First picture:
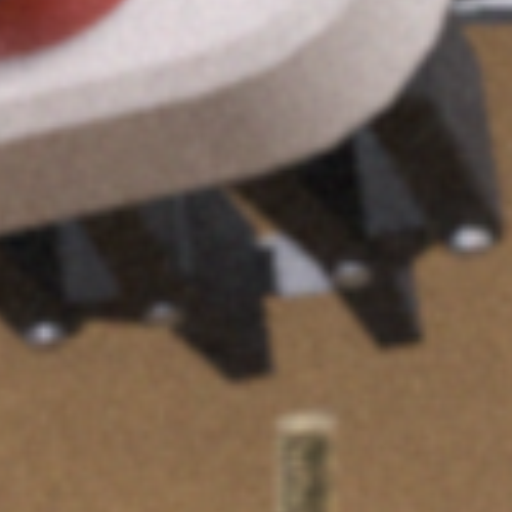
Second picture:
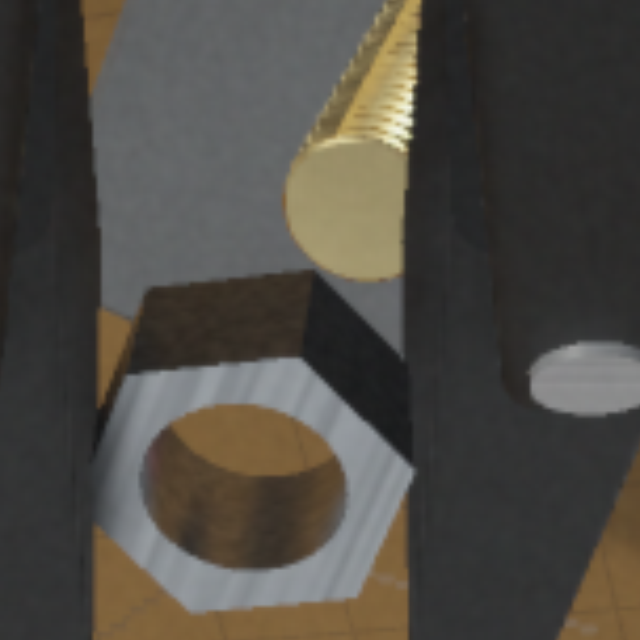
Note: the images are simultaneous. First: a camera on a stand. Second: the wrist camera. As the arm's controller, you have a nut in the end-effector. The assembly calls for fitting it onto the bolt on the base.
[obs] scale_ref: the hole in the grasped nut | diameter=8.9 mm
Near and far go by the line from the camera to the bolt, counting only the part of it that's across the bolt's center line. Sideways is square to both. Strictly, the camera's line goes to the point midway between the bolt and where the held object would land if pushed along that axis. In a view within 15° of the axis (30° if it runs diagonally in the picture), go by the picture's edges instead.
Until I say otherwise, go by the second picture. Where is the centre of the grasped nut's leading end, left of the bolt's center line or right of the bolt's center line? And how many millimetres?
left, 0.1 mm
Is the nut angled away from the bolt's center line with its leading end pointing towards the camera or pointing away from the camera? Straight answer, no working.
towards
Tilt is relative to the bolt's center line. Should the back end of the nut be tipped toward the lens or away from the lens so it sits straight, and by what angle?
Toward the lens, 3°
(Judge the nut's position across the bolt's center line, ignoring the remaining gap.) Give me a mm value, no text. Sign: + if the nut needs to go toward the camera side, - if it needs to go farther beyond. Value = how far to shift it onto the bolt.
0.8
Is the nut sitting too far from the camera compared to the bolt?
Yes
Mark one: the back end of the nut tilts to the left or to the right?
right
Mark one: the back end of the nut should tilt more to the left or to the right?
left
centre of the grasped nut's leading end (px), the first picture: x=309, y=289
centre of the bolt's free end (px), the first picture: x=306, y=421
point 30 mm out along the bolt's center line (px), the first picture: x=305, y=193
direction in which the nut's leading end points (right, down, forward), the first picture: [0.12, 0.98, 0.16]
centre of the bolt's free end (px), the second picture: x=359, y=211
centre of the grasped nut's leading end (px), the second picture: x=260, y=395
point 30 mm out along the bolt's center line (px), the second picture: x=191, y=528
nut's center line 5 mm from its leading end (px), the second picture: x=248, y=463
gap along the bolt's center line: 17.3 mm
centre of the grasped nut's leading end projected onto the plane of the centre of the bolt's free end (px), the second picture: x=351, y=224
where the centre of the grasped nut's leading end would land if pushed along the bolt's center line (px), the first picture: x=309, y=420
